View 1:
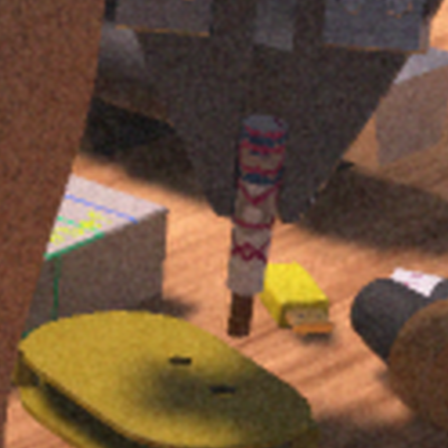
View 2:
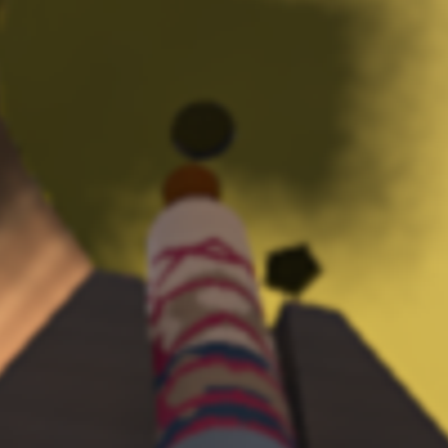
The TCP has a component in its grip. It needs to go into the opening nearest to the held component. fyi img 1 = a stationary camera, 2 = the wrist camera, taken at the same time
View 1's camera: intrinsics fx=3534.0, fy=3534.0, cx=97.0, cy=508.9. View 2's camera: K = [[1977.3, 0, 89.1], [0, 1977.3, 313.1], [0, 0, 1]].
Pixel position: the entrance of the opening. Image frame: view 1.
(222, 389)

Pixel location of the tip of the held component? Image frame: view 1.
(238, 334)

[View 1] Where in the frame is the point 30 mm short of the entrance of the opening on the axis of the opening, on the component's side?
(236, 238)

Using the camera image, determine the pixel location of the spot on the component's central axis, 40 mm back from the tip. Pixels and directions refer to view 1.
(266, 129)

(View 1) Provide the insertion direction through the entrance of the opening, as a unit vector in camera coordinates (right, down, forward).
[-0.06, 0.90, 0.44]

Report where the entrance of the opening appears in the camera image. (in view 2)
(202, 131)

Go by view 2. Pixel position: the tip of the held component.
(191, 190)

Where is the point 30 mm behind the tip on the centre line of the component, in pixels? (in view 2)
(214, 394)

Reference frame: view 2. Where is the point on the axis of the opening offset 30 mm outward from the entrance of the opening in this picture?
(246, 311)

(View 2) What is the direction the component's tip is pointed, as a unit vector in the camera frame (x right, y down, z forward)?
[0.00, -0.45, 0.89]

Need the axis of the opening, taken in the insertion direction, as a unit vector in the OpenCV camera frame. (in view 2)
[-0.04, -0.46, 0.88]

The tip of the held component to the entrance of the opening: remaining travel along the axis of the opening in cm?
1.1 cm

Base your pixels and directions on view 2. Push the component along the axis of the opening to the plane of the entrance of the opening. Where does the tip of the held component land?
(178, 130)

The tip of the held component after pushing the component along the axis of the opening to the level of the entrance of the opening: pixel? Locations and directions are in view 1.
(233, 390)

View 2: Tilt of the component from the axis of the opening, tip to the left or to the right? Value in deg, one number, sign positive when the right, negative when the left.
+2

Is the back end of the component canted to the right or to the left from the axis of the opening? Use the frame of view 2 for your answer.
left

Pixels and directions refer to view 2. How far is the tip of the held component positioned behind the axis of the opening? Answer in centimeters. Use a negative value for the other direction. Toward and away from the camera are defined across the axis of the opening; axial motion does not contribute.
-0.1

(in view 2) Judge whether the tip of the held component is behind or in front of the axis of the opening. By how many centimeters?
in front, 0.1 cm

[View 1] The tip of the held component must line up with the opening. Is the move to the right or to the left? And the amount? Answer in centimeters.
left, 0.2 cm

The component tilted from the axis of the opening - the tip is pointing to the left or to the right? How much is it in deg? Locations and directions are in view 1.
left, 3°

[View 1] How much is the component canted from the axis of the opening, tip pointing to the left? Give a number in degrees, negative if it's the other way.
+3
